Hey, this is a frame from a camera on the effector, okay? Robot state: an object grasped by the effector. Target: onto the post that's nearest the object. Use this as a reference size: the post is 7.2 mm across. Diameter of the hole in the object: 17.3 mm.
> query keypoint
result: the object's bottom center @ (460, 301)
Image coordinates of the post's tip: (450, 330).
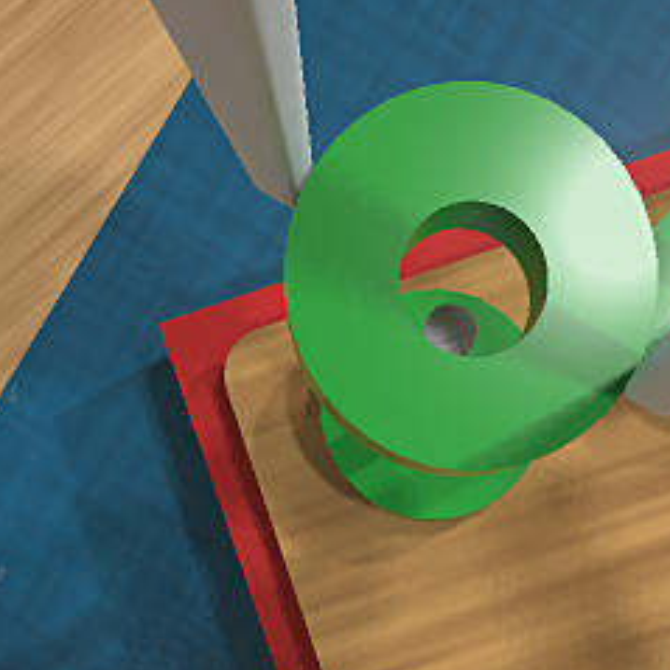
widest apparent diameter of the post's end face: 54 px
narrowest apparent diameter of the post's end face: 52 px
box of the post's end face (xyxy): [423, 303, 476, 357]
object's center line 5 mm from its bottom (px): (467, 290)
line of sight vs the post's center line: 15°
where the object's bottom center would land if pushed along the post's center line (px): (454, 327)
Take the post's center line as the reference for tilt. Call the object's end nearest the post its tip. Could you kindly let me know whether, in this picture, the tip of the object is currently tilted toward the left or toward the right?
The tip is tilted toward the left.
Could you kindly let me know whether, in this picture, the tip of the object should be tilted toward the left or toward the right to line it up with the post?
The tip should be tilted toward the right.
